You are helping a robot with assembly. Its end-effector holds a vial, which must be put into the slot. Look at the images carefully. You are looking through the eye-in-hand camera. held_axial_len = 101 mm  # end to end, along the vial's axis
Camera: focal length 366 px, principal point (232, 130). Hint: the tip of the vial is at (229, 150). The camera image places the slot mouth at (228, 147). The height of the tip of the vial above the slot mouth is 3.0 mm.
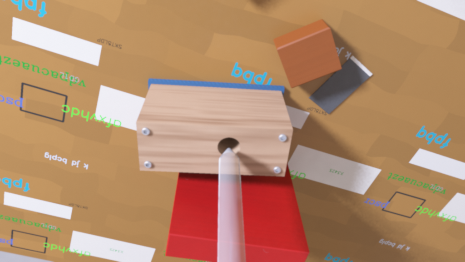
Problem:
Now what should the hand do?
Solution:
It's lined up and straight, so push it straight in.
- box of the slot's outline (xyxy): [217, 137, 240, 156]
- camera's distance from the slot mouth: 22.1 cm
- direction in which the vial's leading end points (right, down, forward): [-0.02, -0.53, 0.85]
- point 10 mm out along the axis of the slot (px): (229, 156)
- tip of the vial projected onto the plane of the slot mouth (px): (229, 147)
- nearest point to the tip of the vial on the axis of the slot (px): (229, 149)
